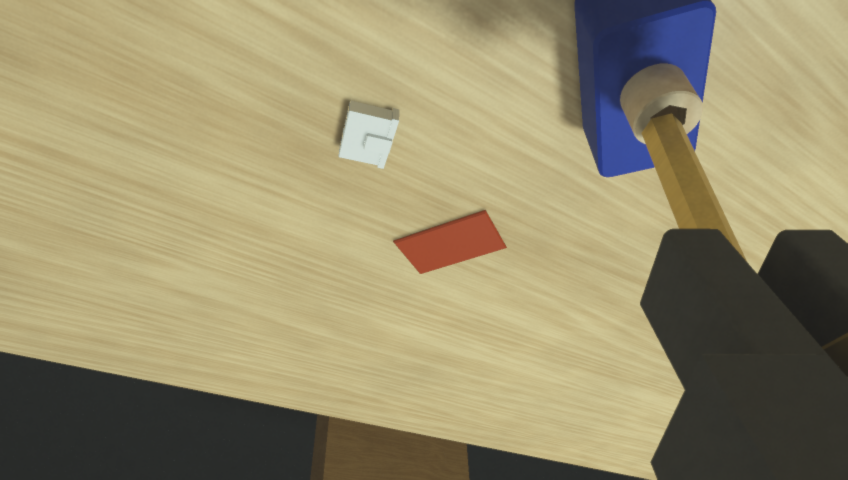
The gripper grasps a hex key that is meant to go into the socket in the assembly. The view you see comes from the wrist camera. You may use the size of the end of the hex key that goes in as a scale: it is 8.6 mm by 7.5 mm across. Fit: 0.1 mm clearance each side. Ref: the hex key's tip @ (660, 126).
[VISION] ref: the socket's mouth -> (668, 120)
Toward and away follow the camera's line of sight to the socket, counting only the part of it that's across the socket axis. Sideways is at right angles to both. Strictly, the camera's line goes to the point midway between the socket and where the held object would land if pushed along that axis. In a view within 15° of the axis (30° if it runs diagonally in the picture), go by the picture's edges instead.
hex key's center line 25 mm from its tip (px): (696, 208)
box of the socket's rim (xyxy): [649, 105, 686, 135]
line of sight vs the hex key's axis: 46°
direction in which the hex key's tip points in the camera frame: [0.00, -0.80, 0.61]
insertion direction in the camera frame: [-0.02, -0.77, 0.64]
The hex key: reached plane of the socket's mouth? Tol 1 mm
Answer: yes
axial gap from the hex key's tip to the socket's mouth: 1 mm
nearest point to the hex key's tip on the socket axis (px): (669, 122)
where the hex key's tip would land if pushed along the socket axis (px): (659, 124)
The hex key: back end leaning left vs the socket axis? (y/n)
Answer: yes
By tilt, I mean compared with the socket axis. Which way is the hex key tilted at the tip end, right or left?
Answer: Right
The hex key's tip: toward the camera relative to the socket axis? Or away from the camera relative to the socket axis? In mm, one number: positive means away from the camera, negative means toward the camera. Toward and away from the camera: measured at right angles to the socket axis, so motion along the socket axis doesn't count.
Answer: 0
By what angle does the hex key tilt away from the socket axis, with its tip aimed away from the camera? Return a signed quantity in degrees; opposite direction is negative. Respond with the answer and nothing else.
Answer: -1
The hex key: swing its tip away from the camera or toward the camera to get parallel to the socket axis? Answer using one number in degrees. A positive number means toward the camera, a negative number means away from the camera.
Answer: -1
